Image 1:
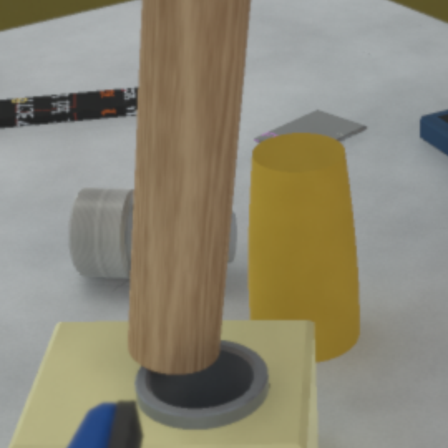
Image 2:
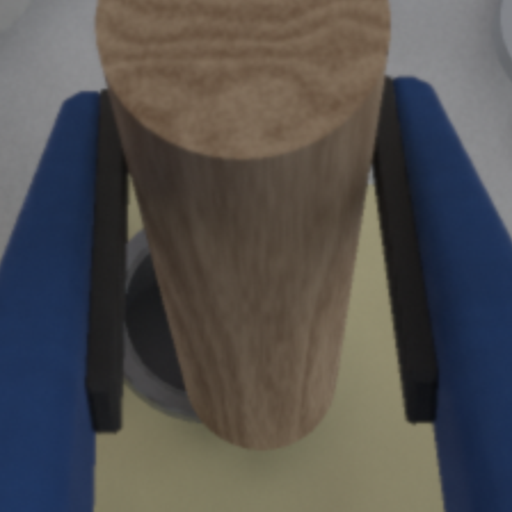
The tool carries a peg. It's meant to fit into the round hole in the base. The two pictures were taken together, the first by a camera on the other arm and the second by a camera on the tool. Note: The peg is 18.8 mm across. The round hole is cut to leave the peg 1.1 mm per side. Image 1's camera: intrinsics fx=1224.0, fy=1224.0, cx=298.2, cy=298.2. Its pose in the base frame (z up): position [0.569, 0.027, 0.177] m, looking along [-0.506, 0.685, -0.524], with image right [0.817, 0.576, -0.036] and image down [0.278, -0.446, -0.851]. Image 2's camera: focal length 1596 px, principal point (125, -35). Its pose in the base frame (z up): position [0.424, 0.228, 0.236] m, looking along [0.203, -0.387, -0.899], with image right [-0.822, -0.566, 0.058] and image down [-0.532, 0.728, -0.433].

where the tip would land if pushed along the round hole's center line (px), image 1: (174, 353)
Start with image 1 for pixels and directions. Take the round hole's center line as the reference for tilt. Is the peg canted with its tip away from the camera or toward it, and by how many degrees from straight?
Tip away from the camera, 2°
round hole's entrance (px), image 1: (201, 374)
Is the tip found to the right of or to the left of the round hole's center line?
left
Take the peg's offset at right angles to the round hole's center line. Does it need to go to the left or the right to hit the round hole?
right
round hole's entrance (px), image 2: (207, 310)
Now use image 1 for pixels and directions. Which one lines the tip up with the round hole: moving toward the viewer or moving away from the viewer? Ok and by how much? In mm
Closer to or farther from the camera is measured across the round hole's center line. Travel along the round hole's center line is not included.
toward, 9 mm
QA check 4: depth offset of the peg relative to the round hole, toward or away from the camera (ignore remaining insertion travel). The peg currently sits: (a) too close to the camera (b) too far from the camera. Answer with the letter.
b
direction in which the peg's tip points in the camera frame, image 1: [-0.11, 0.84, 0.53]
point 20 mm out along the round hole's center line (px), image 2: (225, 268)
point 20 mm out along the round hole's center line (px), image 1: (193, 289)
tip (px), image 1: (173, 347)
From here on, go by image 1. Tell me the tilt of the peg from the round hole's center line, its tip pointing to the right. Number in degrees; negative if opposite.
-8
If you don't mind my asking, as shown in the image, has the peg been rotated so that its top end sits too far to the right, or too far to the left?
Its top end sits 8° too far to the right.
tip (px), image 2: (260, 372)
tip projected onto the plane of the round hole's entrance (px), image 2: (258, 374)
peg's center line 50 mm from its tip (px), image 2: (254, 262)
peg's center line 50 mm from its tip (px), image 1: (188, 123)
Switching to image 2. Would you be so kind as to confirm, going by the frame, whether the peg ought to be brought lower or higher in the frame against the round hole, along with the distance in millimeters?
Higher, 8 mm
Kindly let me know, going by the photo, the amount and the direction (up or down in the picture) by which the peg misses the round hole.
Down, 8 mm
